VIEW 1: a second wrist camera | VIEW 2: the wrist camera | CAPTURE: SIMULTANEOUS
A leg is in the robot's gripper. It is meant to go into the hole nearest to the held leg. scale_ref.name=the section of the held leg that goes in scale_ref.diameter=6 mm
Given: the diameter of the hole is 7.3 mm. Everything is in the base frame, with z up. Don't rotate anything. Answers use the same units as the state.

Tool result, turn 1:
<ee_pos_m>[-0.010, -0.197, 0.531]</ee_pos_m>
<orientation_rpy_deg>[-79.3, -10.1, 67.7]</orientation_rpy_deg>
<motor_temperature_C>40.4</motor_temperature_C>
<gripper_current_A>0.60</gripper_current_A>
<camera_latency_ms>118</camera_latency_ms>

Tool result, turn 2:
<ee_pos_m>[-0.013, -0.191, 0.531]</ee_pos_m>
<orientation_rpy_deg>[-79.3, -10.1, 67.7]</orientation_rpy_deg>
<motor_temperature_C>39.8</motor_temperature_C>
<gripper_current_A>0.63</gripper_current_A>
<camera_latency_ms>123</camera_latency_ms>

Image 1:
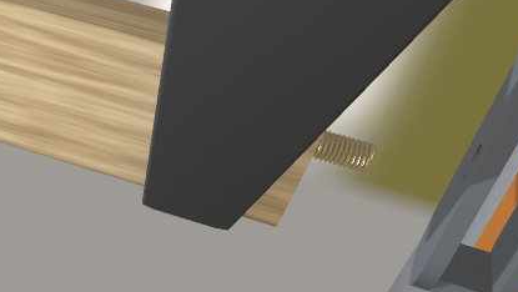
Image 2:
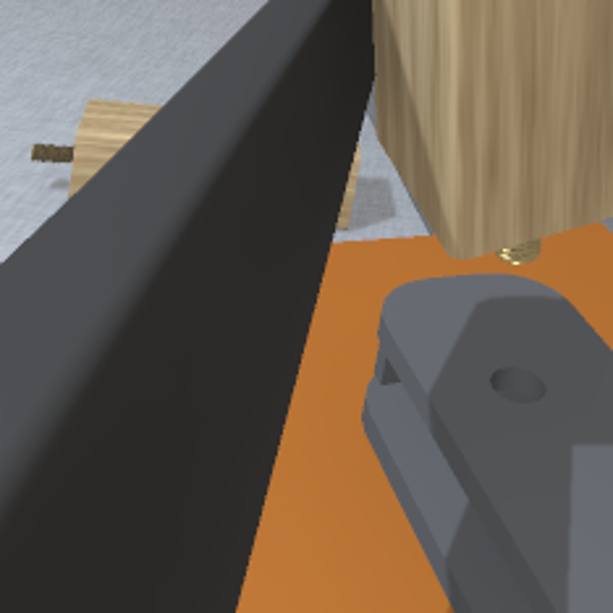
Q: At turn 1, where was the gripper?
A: [-0.010, -0.197, 0.531]

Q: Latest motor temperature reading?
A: 39.8 C
